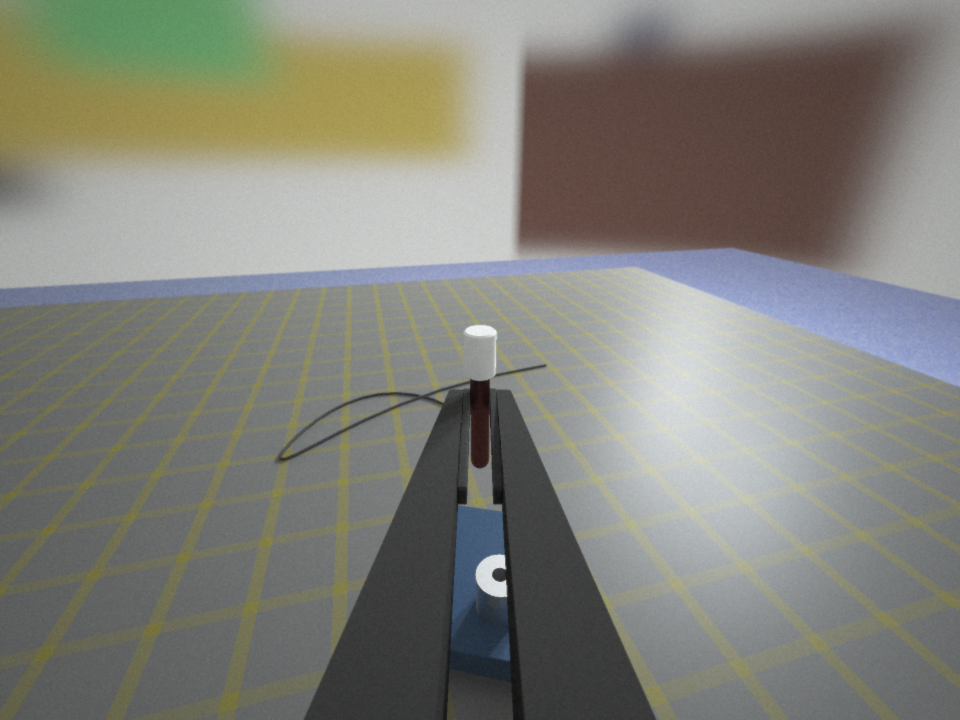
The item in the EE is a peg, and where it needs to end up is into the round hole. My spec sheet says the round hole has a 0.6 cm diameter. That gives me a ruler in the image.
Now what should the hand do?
Shift the peg 7.1 mm to the right and 4.4 mm further from the camera. Then guide it straight in.

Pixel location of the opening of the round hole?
(500, 574)

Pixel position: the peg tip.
(479, 466)

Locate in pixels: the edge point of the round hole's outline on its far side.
(499, 567)

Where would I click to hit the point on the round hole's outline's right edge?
(508, 574)

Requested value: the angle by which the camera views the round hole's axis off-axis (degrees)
39

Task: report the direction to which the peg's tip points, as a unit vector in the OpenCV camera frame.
[0.00, 0.90, 0.43]

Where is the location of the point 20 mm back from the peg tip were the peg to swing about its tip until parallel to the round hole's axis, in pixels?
(479, 409)

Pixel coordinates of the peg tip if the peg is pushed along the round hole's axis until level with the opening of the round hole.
(479, 584)
